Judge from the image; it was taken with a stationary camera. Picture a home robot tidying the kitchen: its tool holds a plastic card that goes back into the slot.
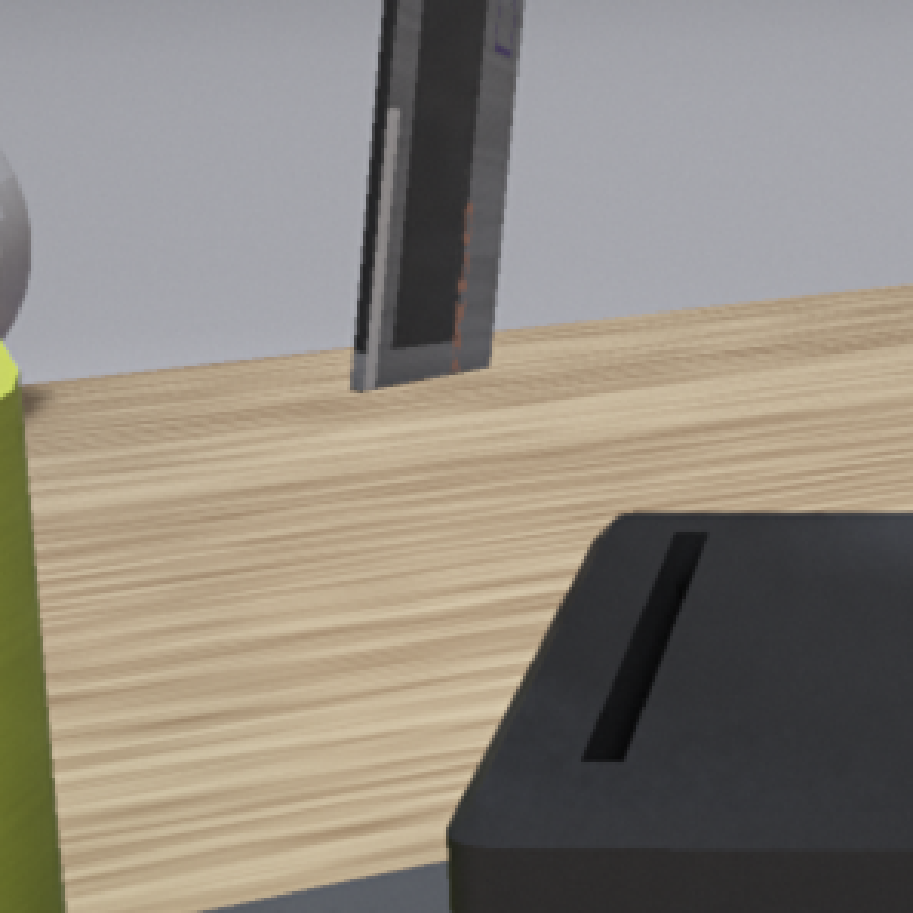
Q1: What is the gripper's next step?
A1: Swing the plastic card's tail end 8 degrees left and 8 degrees toward the camera, pivoting on its leading end. Shift the plastic card 1.4 cm right and 2.9 cm toward the camera. Then slide it straight in.
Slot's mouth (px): (653, 632)
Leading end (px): (427, 378)
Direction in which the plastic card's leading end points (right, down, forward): [-0.11, 0.98, 0.15]
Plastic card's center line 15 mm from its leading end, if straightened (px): (417, 166)
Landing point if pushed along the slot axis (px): (435, 534)
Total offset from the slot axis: 3.3 cm
